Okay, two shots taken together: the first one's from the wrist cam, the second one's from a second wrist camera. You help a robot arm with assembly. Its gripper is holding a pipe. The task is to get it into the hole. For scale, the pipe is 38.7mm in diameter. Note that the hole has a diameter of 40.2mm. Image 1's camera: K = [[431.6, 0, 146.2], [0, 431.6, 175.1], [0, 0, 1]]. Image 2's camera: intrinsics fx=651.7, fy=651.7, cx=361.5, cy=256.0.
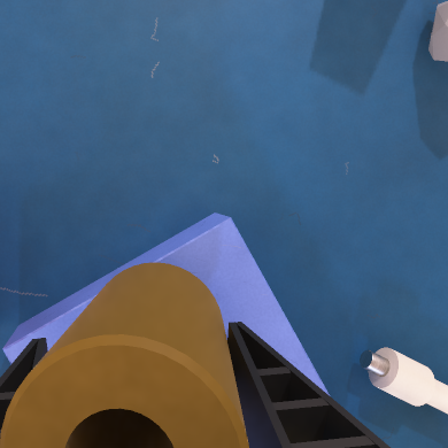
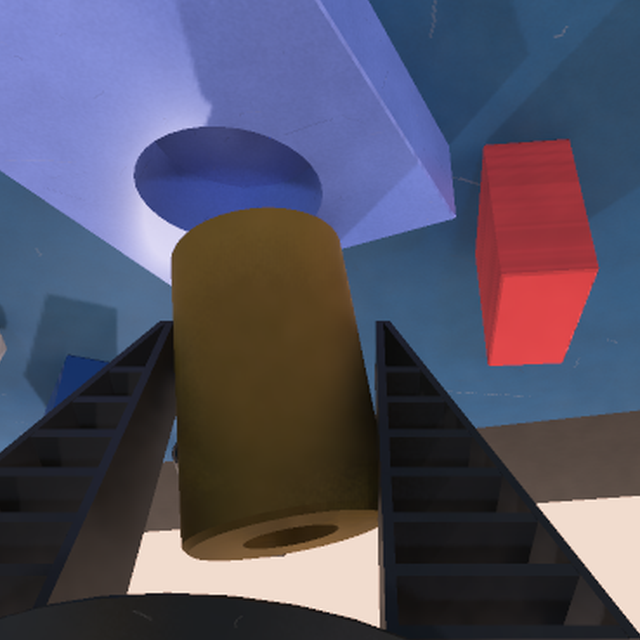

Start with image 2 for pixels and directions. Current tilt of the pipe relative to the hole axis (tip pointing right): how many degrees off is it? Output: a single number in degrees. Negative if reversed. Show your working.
Tip at (257, 258)
50 mm back along its center line: (284, 477)
If it were straight, that would be at (236, 481)
The difference has a component of 47.0 px right
At about 5.29 px/mm, that's 47.0 / 5.29 = 8.9 mm
Its tail end leans asin(8.9 / 50) = 10° that way, so its tip points left
Answer: -10
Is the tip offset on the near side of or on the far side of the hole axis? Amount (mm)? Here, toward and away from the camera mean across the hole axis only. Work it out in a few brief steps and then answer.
Image 2: tip at (257, 258), hole at (230, 191)
Image 1: tip at (156, 329), hole at (171, 370)
Let g be the gap along the axis, d the offset away from image 2's camera, and s the offset to the right in image 2
s ≈ 7.8 mm
In image 2 it looks 14.4 mm out along the axis: 0.8 g + 0.6 d - 0.02 s = 14.4
In image 1 it looks -11.5 mm out along the axis: 0.41 g - 0.82 d - 0.4 s = -11.5
Solving: g = 7.7 mm, d = 14.0 mm
Answer: 14.0 mm to the far side
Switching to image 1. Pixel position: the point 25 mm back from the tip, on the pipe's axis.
(146, 366)
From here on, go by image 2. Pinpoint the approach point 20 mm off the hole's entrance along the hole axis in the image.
(219, 270)
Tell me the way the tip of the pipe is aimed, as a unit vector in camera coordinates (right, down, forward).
[-0.18, -0.83, 0.52]
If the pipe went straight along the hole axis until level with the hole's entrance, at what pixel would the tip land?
(260, 231)
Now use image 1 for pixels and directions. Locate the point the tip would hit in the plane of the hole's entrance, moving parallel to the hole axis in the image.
(153, 321)
